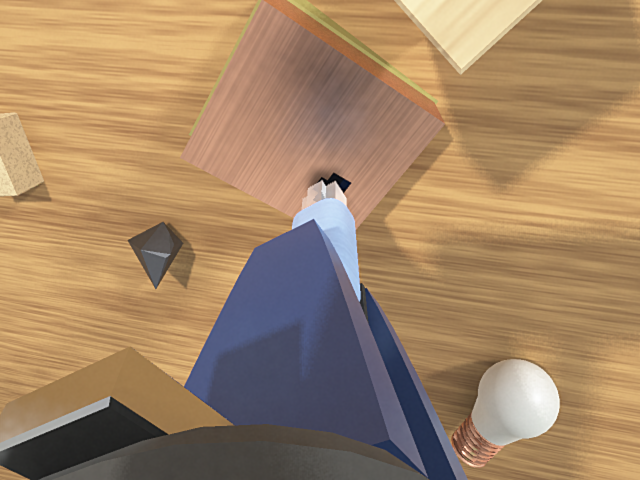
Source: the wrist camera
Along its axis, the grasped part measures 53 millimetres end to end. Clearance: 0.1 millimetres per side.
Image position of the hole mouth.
(332, 191)
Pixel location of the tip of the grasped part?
(324, 197)
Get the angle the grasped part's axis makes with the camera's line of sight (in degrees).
28
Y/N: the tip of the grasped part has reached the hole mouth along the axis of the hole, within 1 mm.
no
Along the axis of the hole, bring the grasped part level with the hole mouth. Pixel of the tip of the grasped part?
(324, 190)
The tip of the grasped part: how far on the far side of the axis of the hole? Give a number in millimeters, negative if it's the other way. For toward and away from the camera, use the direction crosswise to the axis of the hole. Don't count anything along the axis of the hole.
-0.4
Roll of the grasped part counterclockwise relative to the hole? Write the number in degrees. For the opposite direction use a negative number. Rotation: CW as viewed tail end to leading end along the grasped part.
-26
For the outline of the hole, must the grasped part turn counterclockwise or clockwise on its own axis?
counterclockwise
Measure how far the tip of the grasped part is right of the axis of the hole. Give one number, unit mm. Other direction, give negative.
-2.4
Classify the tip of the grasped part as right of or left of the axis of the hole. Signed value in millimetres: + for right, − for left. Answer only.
-2.4
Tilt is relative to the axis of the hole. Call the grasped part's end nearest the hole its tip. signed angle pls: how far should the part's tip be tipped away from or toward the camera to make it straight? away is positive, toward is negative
-3°
